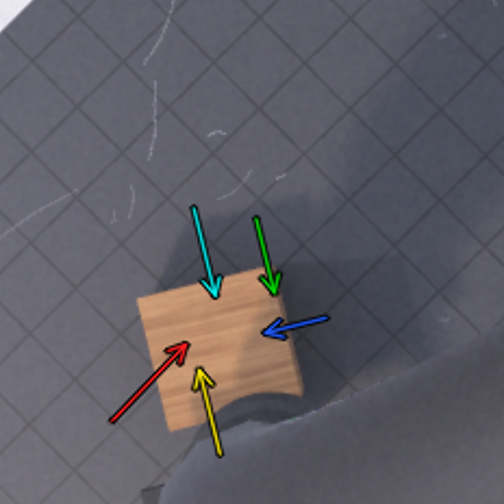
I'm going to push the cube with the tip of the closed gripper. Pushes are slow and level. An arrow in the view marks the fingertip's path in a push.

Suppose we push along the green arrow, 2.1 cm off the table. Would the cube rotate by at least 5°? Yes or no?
Yes
